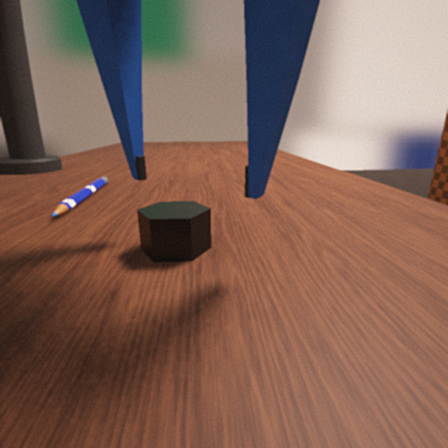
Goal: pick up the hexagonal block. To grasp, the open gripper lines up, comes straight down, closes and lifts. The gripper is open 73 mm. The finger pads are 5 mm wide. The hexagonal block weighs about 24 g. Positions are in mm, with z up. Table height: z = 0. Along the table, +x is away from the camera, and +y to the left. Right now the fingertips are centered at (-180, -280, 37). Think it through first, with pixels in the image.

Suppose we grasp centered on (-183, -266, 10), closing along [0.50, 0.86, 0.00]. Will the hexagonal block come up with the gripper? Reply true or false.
Open fingertips: (119, 227) and (222, 251)
Their height above the table: 10 mm
Way in: clear.
The fingers overlap it by 14 mm from their tips.
Width at the pads: 35 mm
Once gripped, the pads press on it head-on.
Weight: about 24 g
Center of mass: (175, 229), 9 mm horizontally from the middle of where it's gripped
The pads can hold that.
Answer: true
